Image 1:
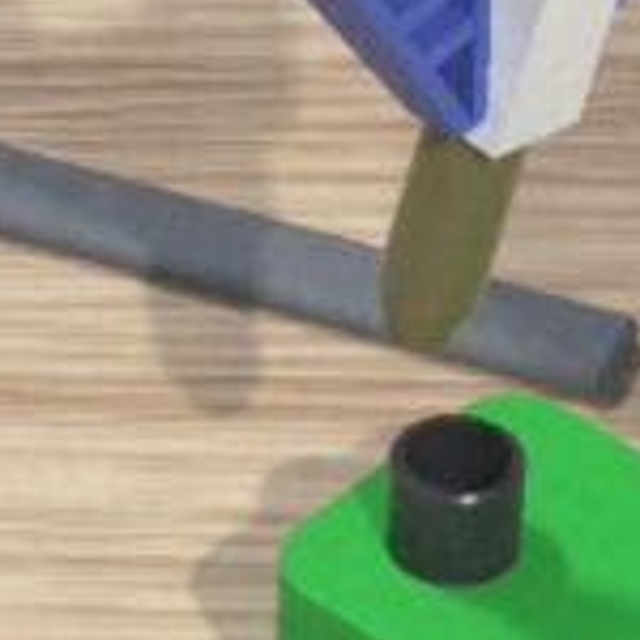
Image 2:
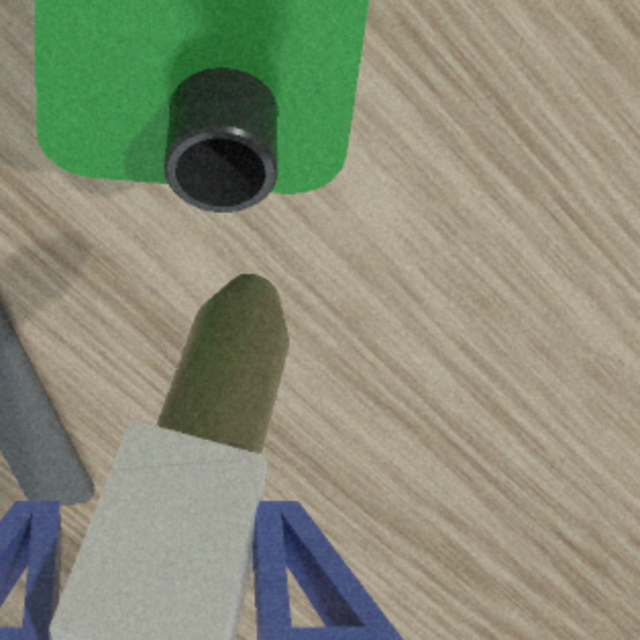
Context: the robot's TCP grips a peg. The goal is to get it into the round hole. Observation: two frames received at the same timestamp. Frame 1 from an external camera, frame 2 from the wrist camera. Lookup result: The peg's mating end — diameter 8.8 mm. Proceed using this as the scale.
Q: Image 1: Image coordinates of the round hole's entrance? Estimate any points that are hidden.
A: (458, 454)

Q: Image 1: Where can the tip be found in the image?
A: (412, 336)

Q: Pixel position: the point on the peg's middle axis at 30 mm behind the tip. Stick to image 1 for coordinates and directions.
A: (509, 27)

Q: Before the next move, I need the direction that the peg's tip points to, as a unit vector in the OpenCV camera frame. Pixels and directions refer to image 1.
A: [-0.27, 0.71, 0.65]

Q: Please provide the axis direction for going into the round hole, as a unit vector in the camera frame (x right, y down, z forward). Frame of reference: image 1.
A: [-0.05, 0.67, 0.74]

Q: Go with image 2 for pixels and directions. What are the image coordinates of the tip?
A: (253, 295)

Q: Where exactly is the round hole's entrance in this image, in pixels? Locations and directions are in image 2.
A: (220, 173)

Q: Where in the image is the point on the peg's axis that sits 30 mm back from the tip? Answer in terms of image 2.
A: (168, 569)

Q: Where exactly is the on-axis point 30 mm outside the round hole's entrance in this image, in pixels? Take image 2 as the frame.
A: (207, 430)

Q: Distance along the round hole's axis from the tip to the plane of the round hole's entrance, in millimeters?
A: 13.3 mm

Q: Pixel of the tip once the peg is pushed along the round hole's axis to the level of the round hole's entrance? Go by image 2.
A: (255, 194)

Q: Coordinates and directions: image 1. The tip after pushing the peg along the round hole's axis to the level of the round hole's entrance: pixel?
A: (406, 462)

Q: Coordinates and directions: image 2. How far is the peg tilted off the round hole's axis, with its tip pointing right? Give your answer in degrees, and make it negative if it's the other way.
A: 11.3

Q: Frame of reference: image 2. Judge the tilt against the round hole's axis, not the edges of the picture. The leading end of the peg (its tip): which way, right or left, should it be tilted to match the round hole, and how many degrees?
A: Left, 11.3°

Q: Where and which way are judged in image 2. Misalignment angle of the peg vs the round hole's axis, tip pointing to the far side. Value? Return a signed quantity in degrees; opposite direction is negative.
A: 7.2

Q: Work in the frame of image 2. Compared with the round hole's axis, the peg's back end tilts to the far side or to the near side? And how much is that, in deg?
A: near side, 7.2 degrees

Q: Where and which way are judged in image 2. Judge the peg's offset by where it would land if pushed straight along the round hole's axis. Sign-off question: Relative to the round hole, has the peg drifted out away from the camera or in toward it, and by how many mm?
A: Out away from the camera, 2.7 mm

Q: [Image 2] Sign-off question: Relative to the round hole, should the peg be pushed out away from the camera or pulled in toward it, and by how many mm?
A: In toward the camera, 2.7 mm

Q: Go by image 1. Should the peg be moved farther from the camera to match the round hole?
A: Yes

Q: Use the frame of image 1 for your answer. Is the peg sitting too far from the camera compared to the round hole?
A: No
